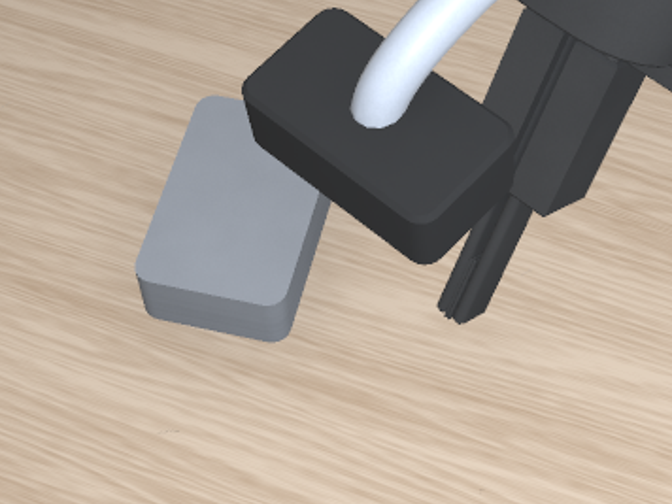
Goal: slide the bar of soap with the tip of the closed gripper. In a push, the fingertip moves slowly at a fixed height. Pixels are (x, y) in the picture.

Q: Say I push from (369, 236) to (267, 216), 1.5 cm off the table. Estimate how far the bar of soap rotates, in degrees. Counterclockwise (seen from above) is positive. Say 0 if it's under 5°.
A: 0
